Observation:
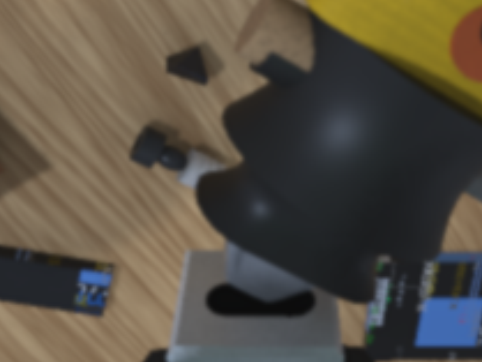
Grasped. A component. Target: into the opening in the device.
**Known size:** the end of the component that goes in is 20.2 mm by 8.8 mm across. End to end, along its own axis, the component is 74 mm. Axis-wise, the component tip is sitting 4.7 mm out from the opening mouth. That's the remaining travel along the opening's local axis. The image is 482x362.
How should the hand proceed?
Tilt the component's back end 33° left, pivoting on its tip. Move the component 0.19 cm right and 0.12 cm away from the camera. Then slide it straight in.
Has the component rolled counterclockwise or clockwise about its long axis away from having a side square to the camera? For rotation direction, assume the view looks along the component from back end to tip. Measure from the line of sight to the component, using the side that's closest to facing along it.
Counterclockwise
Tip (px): [249, 284]
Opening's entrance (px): [260, 299]
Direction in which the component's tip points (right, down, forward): [-0.54, 0.75, 0.38]
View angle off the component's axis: 56°
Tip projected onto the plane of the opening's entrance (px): [250, 304]
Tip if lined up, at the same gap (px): [260, 279]
